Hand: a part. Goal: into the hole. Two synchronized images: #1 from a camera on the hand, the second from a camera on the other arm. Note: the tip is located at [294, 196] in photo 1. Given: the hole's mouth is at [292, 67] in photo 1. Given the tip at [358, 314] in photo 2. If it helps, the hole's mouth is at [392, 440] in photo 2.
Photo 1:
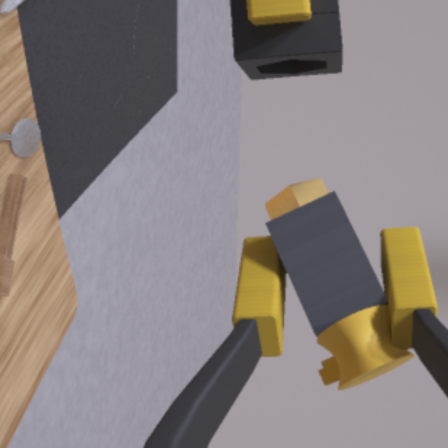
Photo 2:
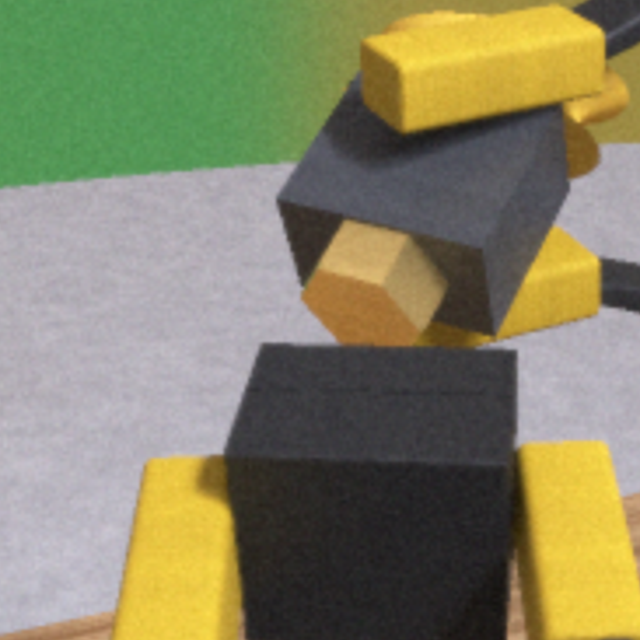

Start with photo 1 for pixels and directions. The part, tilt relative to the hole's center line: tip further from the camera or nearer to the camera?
Further

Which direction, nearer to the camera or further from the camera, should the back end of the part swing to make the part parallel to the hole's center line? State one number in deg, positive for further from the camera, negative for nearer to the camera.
22

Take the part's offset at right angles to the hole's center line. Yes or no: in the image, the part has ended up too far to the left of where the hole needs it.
Yes

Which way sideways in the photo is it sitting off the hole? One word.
left

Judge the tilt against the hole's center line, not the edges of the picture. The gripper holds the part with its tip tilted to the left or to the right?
The tip is tilted to the left.

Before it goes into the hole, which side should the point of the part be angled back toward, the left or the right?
It should be angled back toward the right.

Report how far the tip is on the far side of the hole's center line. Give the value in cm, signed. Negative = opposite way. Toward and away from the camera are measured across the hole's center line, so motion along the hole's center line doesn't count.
0.91

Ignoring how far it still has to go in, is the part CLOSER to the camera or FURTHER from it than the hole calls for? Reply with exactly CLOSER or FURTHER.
FURTHER
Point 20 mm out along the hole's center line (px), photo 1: [298, 137]
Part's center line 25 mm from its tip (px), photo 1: [330, 271]
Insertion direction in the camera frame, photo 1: [-0.07, -0.99, -0.11]
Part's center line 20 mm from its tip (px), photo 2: [414, 219]
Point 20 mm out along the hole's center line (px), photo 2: [408, 358]
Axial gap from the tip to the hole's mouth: 3.63 cm
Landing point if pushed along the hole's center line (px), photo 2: [323, 455]
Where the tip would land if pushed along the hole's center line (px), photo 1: [285, 73]

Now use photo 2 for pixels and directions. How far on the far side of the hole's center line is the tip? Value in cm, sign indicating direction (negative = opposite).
0.46

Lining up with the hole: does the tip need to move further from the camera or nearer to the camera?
Nearer

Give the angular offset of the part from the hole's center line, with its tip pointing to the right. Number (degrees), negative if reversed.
-14

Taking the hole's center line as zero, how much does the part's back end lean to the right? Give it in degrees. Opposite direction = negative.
14
